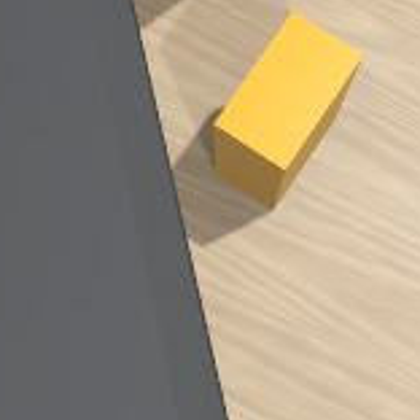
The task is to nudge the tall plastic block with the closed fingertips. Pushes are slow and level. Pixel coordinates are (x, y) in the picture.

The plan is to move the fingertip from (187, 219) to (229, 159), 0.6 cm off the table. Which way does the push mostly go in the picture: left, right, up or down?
up

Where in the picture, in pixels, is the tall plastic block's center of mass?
(281, 121)

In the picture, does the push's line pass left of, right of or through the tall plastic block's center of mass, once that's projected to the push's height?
Left of it

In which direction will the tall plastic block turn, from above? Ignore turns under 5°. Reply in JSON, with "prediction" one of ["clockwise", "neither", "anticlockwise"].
{"prediction": "clockwise"}
